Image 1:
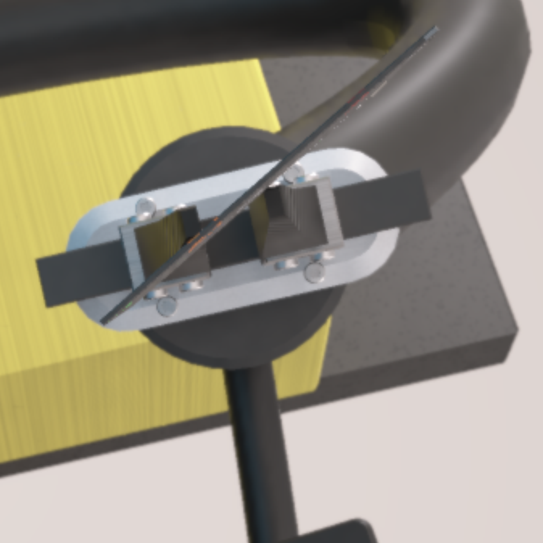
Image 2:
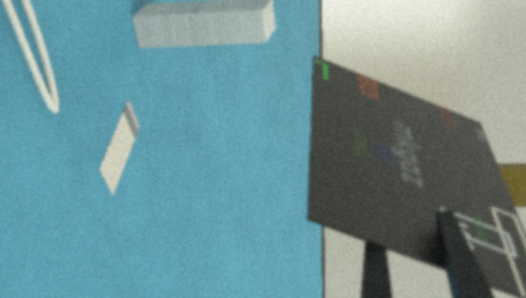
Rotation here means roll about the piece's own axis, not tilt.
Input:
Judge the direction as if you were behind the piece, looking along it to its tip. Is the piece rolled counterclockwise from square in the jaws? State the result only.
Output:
no
